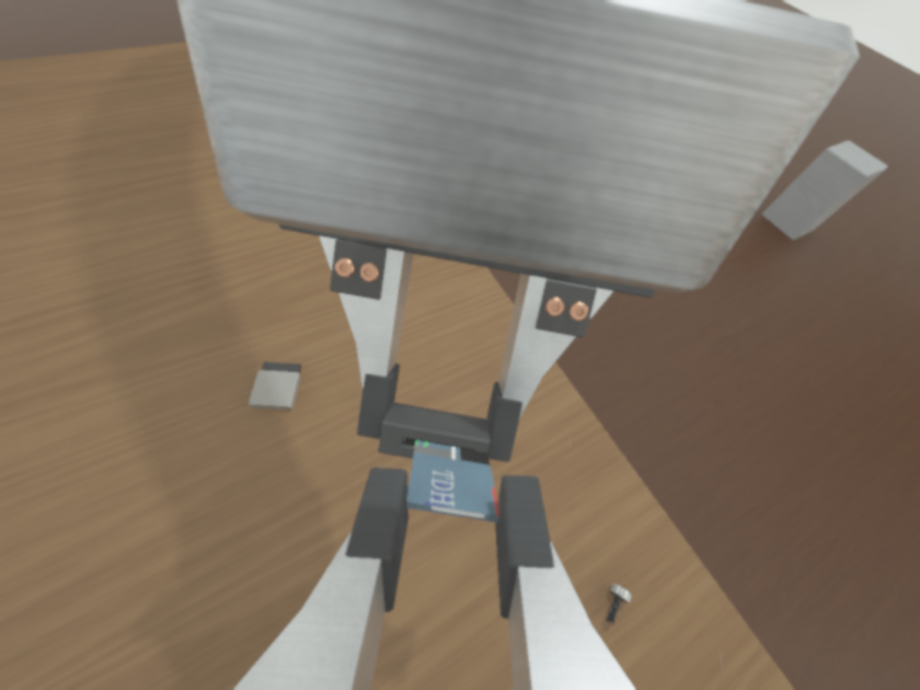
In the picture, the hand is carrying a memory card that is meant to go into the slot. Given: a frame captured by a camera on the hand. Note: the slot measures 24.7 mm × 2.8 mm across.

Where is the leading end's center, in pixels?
(451, 449)
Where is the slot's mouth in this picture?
(438, 447)
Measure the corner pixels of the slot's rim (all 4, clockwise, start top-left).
(403, 437), (473, 450), (472, 457), (402, 445)
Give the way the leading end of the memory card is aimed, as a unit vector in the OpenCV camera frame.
[-0.03, -0.23, 0.97]
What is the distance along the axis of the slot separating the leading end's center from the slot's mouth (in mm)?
7.0 mm
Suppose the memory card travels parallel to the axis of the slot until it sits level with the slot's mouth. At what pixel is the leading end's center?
(452, 440)
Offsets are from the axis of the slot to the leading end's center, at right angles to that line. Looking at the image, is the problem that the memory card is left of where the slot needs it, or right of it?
It's right of it.
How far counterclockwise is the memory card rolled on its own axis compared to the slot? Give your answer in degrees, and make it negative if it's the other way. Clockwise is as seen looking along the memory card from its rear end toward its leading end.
-2
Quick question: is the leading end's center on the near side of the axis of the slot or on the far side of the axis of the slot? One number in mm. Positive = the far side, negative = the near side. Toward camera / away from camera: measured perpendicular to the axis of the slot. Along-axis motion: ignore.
-3.1
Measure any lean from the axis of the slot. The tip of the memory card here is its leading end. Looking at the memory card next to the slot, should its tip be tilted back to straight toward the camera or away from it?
Its tip should be tilted back away from the camera.
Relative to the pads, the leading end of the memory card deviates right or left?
Left
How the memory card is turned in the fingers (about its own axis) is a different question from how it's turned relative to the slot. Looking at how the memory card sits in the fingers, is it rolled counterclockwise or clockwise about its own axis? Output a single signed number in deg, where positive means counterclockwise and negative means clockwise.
-9
